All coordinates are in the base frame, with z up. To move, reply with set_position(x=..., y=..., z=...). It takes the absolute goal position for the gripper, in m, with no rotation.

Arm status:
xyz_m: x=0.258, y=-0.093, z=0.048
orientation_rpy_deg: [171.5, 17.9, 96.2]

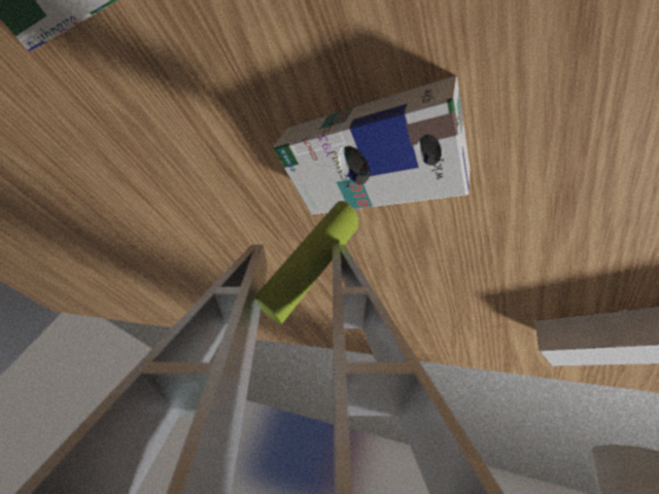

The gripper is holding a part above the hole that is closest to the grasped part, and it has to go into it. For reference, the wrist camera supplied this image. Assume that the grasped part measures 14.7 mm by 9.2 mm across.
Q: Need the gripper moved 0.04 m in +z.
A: set_position(x=0.258, y=-0.093, z=0.088)
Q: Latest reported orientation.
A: [171.5, 17.9, 96.2]
